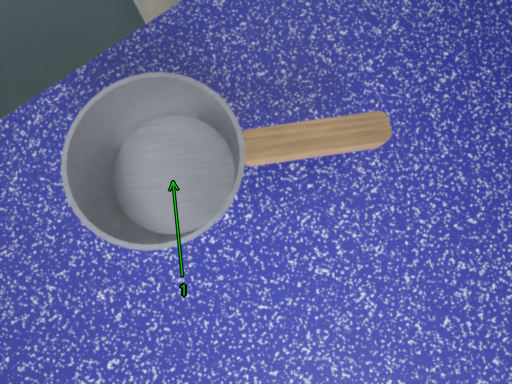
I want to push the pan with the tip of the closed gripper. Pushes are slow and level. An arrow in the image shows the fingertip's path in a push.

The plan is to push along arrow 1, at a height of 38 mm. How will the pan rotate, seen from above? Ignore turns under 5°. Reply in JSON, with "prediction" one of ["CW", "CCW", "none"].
{"prediction": "none"}
